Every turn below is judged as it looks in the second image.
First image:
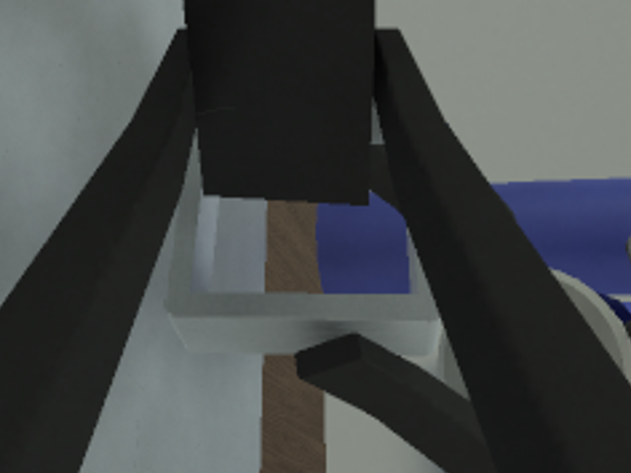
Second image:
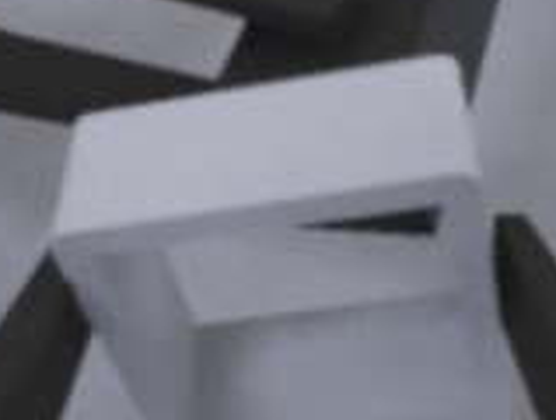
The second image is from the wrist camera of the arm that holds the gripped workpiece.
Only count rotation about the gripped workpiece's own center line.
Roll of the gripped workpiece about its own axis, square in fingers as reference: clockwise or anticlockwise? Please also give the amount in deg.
12° anticlockwise
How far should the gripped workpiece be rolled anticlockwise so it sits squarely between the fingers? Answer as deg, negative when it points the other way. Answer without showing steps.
-12
